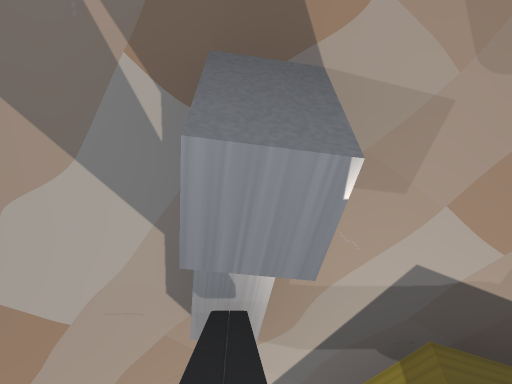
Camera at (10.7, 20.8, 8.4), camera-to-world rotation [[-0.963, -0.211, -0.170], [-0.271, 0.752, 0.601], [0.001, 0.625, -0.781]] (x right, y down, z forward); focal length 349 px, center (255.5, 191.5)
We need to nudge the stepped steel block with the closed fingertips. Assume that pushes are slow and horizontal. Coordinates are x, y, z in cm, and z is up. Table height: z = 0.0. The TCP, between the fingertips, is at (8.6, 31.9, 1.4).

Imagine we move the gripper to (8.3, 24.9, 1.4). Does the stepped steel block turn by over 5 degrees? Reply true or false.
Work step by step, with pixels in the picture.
The push goes from (229, 315) to (309, 158).
In the picture, it goes mostly up.
The center of mass is at (246, 216).
The push's line passes right of the center of mass.
Pushing up, right of the center of mass, turns it counterclockwise.
Answer: true

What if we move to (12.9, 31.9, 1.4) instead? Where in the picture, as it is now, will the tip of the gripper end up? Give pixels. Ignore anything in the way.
(104, 295)

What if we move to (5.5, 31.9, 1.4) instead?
(310, 327)
